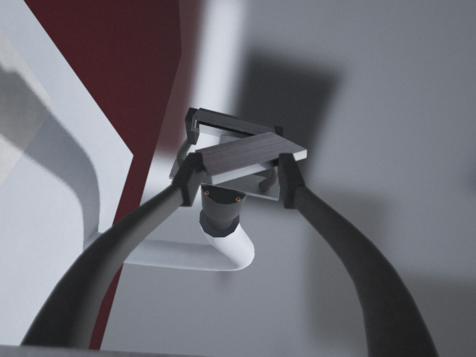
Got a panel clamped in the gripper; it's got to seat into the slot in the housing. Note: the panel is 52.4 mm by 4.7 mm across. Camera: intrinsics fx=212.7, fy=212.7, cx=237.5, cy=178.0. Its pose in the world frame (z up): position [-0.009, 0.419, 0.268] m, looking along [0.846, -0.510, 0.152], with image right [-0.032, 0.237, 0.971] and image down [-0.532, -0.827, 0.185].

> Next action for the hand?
Swing the panel's rear end 23 deg left and 9 deg away from the camera, pivoting on its leading end. Twist it 20 deg clockwise, as seen from its rear end. Move the panel 2 mm left and 2 mm toward the camera. Then guide it straight in.
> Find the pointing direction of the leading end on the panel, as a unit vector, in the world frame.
[0.94, -0.16, -0.30]
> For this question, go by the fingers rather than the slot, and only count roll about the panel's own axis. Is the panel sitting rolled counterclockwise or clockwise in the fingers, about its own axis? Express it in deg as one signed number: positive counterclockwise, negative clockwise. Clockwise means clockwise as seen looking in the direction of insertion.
6
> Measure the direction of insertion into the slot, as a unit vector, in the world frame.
[1.00, 0.00, 0.09]
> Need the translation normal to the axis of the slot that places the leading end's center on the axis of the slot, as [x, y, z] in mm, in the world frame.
[0.2, 2.3, -2.2]
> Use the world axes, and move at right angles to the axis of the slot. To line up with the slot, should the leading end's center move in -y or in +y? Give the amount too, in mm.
2 mm +y
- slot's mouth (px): (233,133)
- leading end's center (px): (234,143)
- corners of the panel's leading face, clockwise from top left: (194,149), (270,131), (270,138), (196,157)
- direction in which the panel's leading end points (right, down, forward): [-0.36, -0.42, 0.83]
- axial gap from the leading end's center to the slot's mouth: 12 mm
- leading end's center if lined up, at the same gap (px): (232,139)
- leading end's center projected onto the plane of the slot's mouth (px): (236,137)
